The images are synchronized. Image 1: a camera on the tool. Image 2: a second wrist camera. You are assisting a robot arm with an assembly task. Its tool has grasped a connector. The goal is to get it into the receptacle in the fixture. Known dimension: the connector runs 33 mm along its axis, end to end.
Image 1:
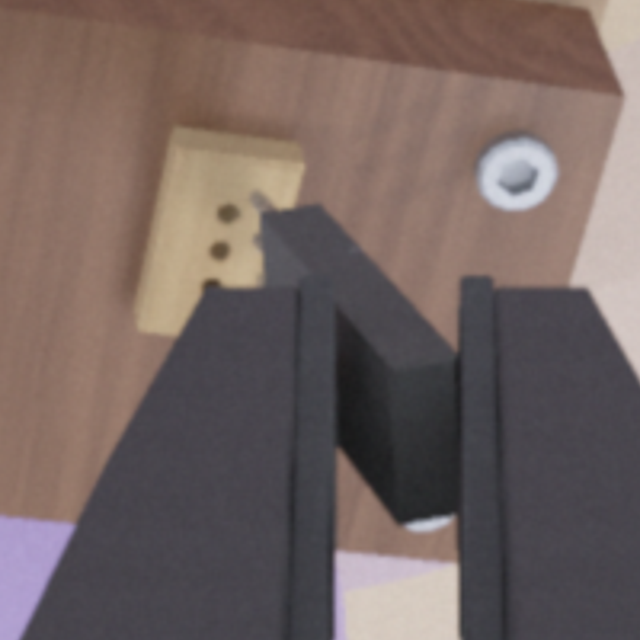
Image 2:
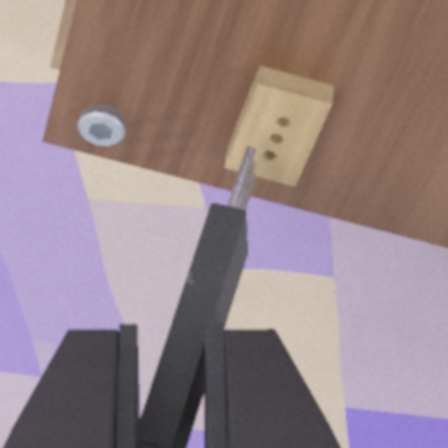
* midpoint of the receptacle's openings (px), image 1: (220, 252)
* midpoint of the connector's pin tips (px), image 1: (260, 239)
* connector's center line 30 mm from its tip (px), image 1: (412, 422)
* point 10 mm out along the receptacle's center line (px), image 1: (237, 344)
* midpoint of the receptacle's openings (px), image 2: (276, 139)
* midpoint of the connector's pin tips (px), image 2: (251, 162)
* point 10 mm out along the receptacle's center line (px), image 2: (265, 216)
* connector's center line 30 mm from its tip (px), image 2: (163, 434)
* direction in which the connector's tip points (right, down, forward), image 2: [0.29, -0.89, 0.34]
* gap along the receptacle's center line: 2 mm
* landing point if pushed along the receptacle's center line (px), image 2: (253, 149)
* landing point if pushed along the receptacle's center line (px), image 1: (257, 224)
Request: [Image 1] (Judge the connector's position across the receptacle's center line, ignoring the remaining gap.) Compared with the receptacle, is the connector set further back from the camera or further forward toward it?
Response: Further forward
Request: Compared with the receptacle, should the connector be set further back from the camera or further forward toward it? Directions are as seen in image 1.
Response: Further back
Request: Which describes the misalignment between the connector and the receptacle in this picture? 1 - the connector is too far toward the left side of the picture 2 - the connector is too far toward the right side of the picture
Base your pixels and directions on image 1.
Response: 2
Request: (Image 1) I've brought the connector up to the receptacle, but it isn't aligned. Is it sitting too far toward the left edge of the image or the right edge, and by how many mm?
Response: The right edge, 2 mm
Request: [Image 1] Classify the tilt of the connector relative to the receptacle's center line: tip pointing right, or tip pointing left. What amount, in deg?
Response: left, 10.5°
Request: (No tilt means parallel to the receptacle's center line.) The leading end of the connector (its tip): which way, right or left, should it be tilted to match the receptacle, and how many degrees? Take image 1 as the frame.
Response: Right, 10.5°
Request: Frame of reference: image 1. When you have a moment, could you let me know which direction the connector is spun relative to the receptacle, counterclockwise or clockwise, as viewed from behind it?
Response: Counterclockwise
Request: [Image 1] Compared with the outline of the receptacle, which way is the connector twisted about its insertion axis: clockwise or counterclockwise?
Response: It's twisted counterclockwise.
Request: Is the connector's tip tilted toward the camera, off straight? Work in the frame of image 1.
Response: No.
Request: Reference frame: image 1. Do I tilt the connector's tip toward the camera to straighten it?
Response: Yes.
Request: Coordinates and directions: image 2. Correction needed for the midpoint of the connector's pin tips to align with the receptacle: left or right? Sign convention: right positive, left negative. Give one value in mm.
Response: 2
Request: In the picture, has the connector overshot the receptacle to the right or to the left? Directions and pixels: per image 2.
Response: It has overshot to the left.
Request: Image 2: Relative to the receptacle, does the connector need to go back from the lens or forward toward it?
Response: Forward toward the lens, 2 mm.
